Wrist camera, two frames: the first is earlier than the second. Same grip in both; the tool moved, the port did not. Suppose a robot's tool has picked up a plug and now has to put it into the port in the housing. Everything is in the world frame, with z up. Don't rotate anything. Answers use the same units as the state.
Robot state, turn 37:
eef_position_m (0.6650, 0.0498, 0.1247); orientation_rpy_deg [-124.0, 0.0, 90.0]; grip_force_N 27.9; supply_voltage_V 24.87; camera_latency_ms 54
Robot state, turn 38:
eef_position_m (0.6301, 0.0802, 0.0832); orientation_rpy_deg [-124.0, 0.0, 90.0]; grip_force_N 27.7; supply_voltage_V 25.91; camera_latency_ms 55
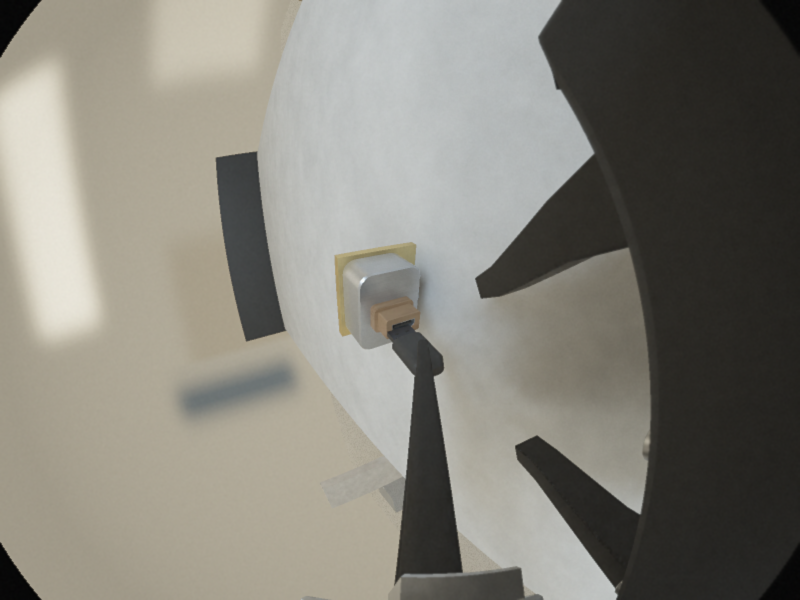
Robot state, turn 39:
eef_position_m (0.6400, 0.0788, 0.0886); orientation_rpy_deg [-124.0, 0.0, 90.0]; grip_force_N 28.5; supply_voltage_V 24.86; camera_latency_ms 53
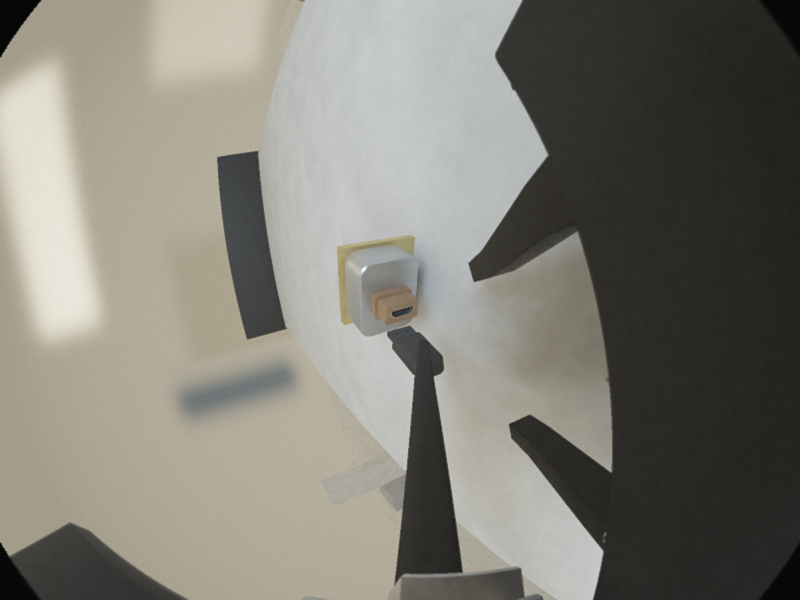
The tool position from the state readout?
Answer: (0.6400, 0.0788, 0.0886)

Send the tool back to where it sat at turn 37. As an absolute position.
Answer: (0.6650, 0.0498, 0.1247)

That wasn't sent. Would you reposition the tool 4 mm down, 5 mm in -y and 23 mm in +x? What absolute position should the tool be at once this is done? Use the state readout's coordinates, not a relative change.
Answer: (0.6630, 0.0738, 0.0846)
